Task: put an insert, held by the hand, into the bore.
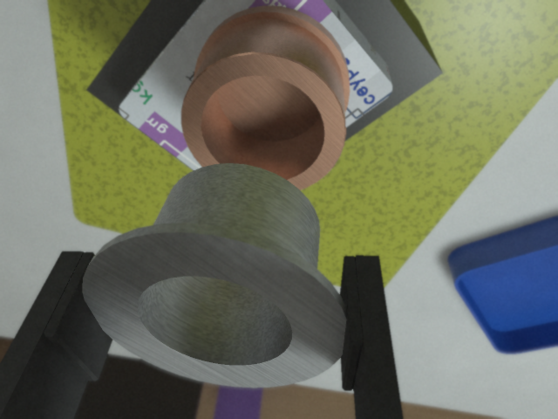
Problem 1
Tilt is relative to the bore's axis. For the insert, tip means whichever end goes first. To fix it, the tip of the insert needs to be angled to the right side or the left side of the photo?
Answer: It needs to be angled to the left side.
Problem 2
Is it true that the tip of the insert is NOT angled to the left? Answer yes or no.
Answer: yes
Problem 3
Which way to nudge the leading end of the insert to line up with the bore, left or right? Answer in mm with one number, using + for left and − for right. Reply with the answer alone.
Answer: -0.2
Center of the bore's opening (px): (262, 134)
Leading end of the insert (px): (242, 227)
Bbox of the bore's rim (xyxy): [201, 75, 324, 182]
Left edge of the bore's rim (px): (201, 120)
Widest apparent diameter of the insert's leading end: 157 px
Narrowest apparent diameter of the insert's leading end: 109 px
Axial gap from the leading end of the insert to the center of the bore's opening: 38.8 mm
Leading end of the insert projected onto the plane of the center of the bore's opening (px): (262, 134)
